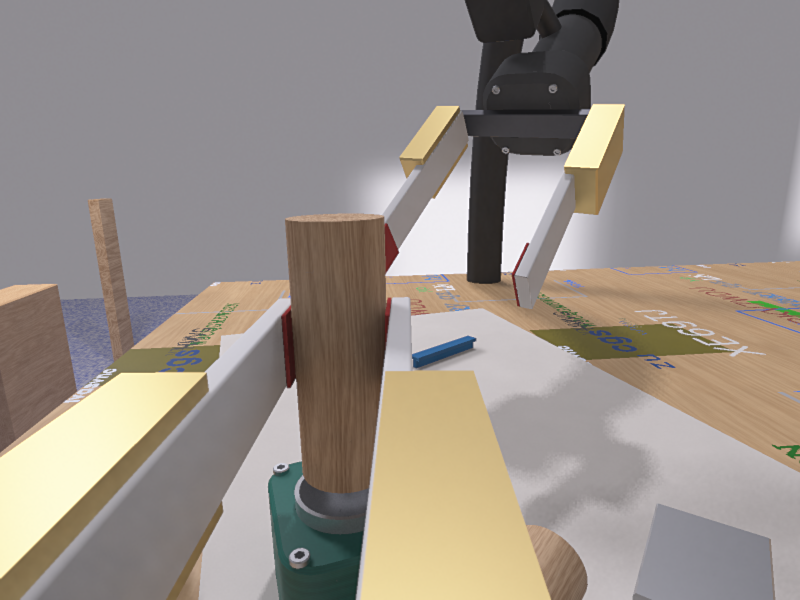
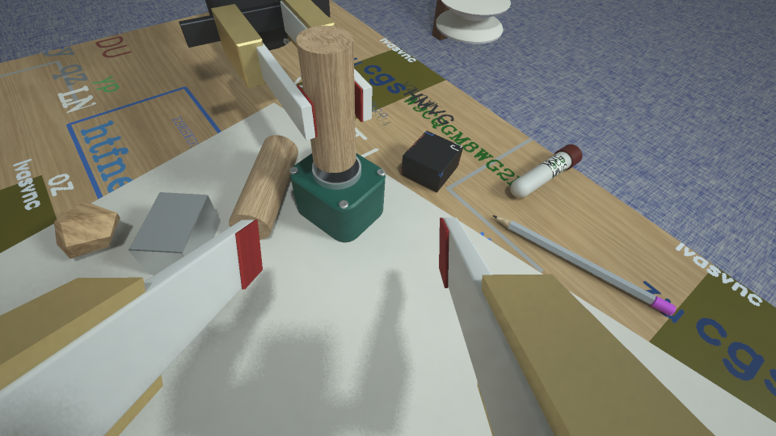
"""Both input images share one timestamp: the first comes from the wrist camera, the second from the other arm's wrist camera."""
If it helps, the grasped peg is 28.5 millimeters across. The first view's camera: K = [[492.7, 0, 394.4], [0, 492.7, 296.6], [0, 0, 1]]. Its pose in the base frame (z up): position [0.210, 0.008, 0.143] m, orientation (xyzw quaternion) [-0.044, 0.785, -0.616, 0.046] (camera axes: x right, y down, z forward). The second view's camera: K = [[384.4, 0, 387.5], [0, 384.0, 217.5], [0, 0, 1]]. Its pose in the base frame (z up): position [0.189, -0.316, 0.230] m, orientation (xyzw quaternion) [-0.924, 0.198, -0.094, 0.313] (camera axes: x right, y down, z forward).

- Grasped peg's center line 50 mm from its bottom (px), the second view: [329, 92]
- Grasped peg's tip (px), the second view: [334, 157]
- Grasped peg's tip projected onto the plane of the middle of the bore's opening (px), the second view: [335, 166]
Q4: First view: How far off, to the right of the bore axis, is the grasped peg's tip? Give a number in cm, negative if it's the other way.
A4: 0.05
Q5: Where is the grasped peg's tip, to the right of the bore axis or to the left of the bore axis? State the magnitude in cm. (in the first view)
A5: Right, 0.05 cm
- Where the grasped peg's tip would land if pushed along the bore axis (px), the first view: [347, 487]
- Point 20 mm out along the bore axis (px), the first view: [343, 431]
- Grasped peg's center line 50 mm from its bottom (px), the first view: [339, 319]
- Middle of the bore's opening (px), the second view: [336, 166]
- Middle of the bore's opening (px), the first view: [345, 485]
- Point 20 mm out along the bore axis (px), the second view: [334, 144]
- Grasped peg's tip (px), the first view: [346, 466]
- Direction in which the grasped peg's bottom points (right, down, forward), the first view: [0.02, 0.97, 0.24]
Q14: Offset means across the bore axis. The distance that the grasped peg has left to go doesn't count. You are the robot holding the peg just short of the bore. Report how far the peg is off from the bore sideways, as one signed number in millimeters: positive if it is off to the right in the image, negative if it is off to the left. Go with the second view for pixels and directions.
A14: -0.9 mm
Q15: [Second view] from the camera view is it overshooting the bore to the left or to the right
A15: to the left
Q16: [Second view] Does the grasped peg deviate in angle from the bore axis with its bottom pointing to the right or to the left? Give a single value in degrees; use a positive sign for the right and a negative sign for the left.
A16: 0
